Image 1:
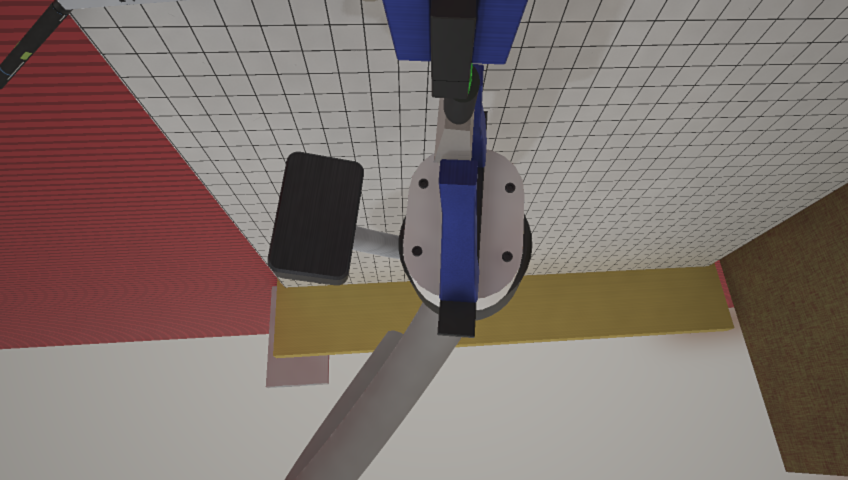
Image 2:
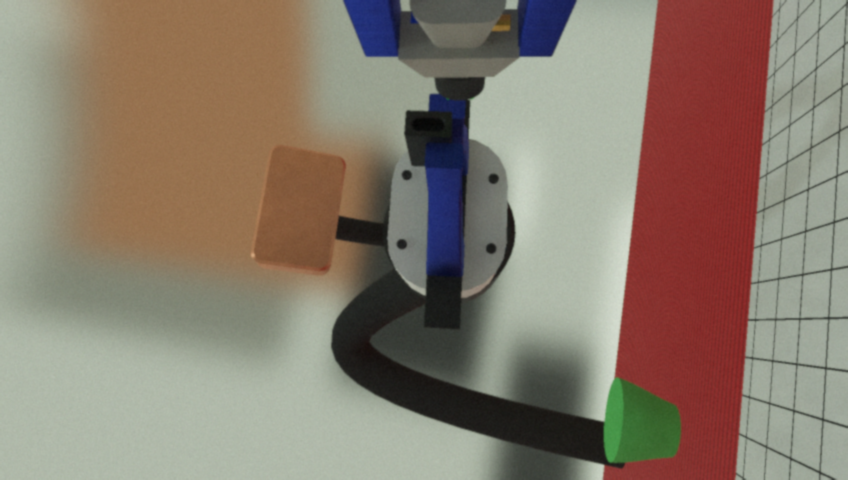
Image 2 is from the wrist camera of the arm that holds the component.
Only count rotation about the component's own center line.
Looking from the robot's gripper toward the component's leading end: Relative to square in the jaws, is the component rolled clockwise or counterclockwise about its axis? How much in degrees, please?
0°
